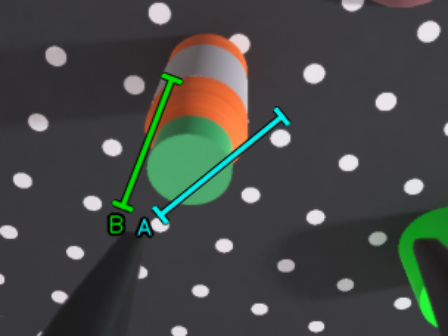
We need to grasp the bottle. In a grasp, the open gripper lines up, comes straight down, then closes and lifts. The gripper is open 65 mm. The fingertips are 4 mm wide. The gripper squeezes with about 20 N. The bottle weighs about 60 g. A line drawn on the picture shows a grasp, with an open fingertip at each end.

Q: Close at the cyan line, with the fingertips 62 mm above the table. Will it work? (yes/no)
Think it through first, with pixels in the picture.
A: Open fingertips: [160, 214] and [281, 116]
Way in: clear.
The fingers overlap it by 20 mm from their tips.
They meet a corner or a slope.
That's too steep for friction to hold.
Answer: no
